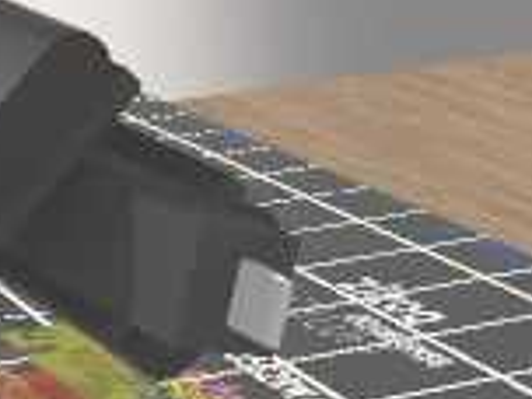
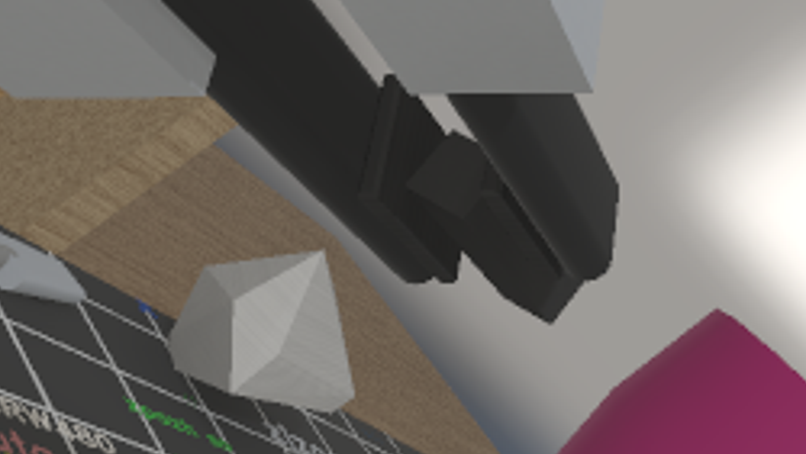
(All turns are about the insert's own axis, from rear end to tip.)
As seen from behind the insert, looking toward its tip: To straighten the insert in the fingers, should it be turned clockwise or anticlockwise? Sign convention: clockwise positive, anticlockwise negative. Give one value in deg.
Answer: -30.7
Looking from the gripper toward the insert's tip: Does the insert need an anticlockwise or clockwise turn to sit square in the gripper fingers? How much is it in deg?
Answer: Anticlockwise, 30.7°
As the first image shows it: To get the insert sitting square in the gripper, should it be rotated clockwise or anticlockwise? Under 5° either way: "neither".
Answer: Clockwise
